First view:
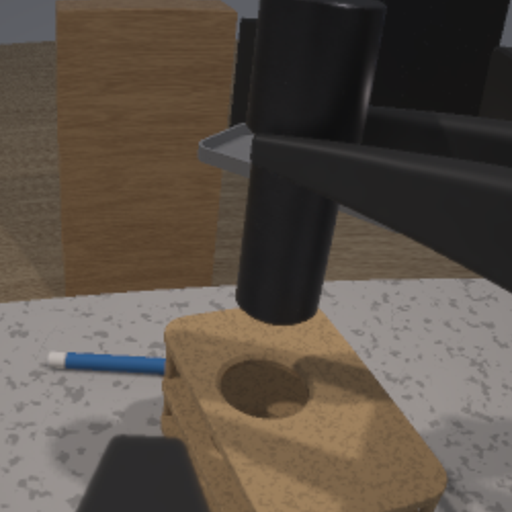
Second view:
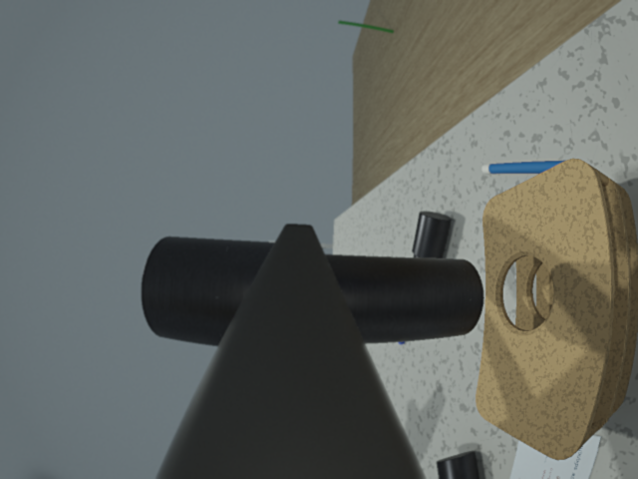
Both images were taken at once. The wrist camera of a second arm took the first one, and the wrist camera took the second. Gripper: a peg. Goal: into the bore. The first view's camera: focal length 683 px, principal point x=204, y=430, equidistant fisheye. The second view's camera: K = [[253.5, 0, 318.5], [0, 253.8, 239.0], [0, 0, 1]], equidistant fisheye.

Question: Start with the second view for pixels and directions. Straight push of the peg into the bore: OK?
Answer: Yes. It's lined up and straight, so slide it straight in.
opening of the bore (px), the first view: x=265, y=384
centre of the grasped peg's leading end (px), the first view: x=276, y=304
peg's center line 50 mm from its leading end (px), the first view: x=297, y=175
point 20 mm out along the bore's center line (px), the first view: x=272, y=343
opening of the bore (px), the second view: x=522, y=293
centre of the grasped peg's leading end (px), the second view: x=463, y=297
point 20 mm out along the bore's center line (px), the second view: x=494, y=296
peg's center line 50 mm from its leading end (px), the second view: x=336, y=299
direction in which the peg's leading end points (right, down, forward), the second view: [1.00, 0.05, 0.08]
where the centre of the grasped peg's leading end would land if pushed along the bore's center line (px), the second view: x=521, y=292
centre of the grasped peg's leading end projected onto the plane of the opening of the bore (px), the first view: x=262, y=383

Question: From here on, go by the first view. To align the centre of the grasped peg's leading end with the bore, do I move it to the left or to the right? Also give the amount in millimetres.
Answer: right, 1.1 mm

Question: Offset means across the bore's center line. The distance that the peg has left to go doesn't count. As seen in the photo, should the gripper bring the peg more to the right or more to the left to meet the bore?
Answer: It should bring it more to the right.
